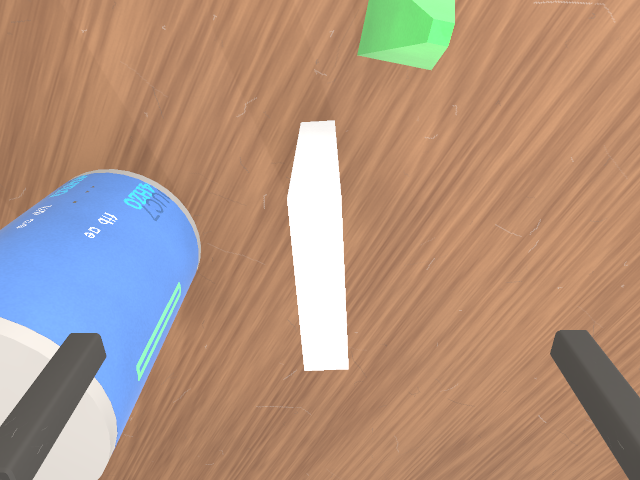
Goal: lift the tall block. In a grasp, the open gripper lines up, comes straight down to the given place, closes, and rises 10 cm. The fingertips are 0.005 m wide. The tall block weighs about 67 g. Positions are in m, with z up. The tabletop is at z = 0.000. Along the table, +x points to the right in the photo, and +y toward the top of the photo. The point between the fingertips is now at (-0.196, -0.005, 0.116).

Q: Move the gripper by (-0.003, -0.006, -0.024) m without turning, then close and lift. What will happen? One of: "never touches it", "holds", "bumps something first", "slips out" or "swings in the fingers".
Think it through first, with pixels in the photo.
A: Open fingertips: (134, 305) and (499, 302)
Their height above the table: 0.092 m
Way in: clear.
Between the pads: nothing. They close 0.007 m short of it.
Answer: never touches it

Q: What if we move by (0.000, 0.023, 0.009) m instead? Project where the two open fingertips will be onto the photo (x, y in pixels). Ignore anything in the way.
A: (59, 280) and (600, 276)

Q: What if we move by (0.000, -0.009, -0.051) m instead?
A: (173, 266) and (479, 263)

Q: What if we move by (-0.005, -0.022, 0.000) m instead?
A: (104, 412) and (512, 411)

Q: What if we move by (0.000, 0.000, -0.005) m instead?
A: (112, 331) and (543, 328)
